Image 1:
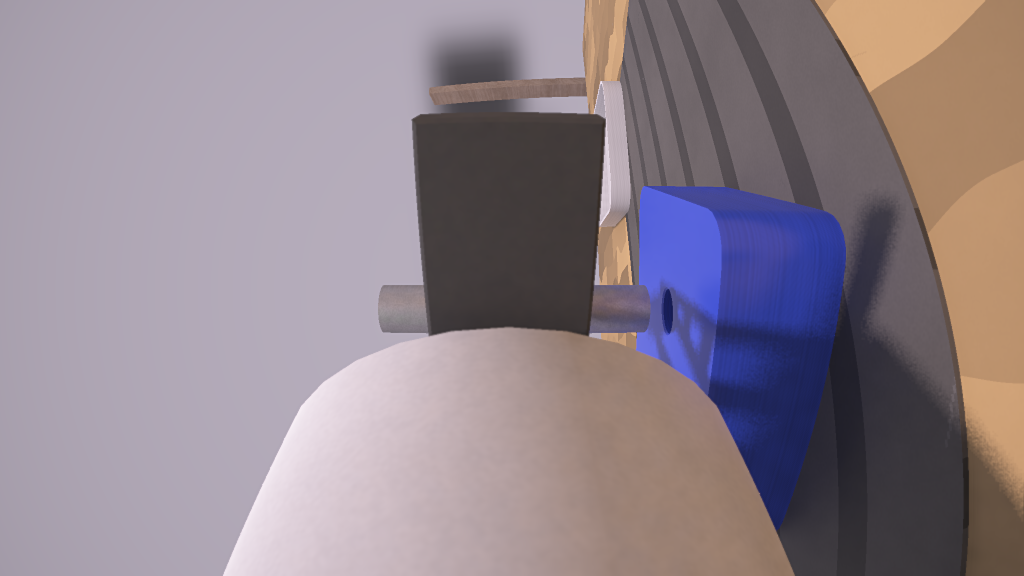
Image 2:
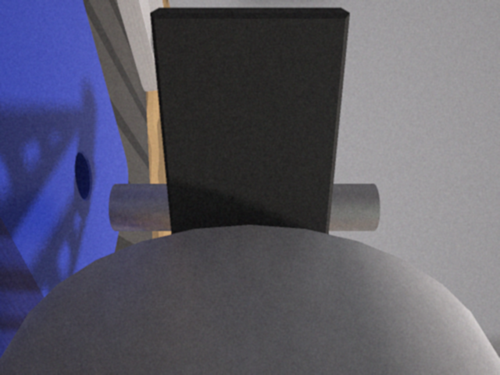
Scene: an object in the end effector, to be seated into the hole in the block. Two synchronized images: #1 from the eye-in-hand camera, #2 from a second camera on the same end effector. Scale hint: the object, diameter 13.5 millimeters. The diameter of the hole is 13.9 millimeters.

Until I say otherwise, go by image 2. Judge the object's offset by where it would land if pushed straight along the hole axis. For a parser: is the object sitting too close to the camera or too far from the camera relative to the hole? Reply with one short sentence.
It is too close to the camera.
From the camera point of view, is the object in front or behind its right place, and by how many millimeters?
In front, 5.4 mm
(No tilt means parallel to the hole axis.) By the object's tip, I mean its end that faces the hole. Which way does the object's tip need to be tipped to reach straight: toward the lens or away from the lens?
Toward the lens, by 2°.
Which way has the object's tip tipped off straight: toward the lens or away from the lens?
Away from the lens, by 2°.
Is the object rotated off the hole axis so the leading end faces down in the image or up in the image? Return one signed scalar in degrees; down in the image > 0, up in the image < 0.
-5
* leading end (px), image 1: (643, 308)
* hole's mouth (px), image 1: (667, 311)
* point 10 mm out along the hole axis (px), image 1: (635, 312)
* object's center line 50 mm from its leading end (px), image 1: (466, 309)
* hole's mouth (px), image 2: (83, 175)
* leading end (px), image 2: (115, 207)
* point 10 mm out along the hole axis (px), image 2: (117, 172)
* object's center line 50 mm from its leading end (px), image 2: (291, 207)
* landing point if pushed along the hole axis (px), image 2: (81, 210)
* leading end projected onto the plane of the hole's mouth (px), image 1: (676, 307)
